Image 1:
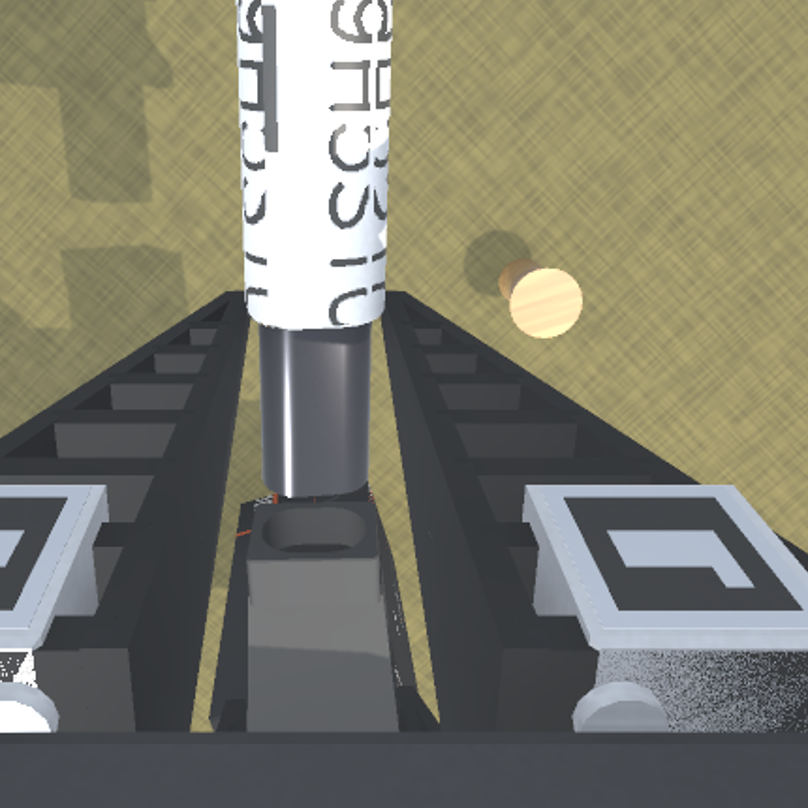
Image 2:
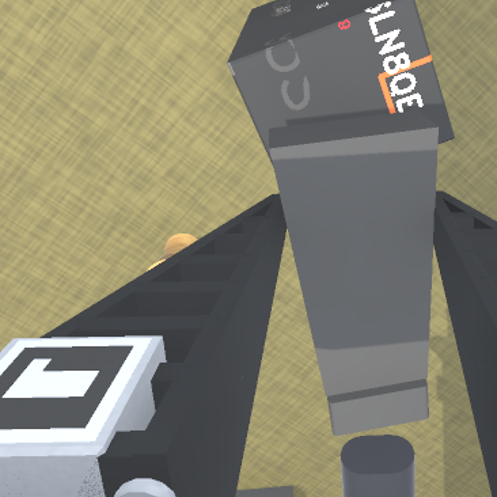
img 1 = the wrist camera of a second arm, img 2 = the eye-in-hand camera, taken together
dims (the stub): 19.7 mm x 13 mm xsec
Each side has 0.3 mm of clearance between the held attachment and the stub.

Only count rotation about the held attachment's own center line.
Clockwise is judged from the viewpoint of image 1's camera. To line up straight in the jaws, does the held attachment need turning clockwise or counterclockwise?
counterclockwise
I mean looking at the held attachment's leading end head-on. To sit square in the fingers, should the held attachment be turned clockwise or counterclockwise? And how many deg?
9 deg counterclockwise
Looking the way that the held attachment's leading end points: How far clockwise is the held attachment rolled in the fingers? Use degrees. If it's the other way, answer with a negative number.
-9
